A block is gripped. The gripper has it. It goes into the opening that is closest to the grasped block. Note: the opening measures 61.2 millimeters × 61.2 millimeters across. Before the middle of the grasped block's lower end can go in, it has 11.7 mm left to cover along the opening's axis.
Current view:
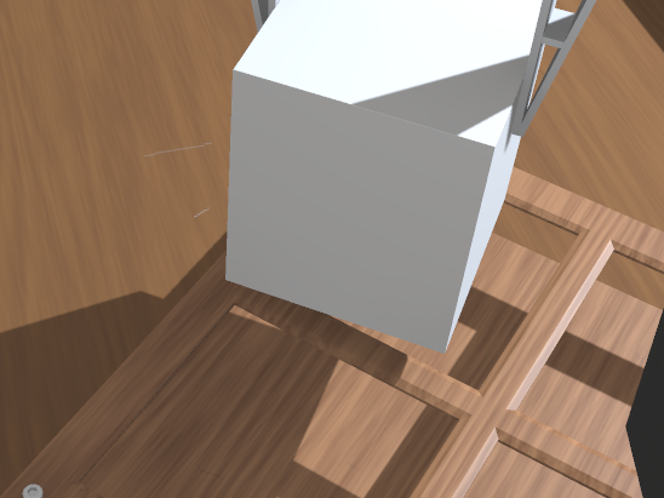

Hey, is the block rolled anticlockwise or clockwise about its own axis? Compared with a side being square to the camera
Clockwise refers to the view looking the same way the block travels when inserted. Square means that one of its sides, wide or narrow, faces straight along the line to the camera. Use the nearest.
Clockwise
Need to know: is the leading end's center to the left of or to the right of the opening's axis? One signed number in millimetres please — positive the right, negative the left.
-13.3
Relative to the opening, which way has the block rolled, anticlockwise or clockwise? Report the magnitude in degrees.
Anticlockwise, 10 deg
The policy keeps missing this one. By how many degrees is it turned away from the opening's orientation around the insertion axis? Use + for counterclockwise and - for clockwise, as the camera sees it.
10°
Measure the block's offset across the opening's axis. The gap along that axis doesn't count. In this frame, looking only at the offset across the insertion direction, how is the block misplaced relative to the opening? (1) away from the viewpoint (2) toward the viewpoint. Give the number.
2
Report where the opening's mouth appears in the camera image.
(422, 252)
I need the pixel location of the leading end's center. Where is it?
(370, 238)
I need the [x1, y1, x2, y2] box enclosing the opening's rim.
[256, 140, 580, 388]
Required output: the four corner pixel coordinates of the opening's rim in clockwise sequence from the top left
(374, 140), (580, 231), (478, 388), (256, 275)
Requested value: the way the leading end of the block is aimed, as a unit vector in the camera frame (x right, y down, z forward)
[-0.04, 0.69, 0.73]
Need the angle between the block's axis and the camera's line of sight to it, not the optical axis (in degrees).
44 deg
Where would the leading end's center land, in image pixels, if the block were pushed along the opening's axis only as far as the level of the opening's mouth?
(365, 270)
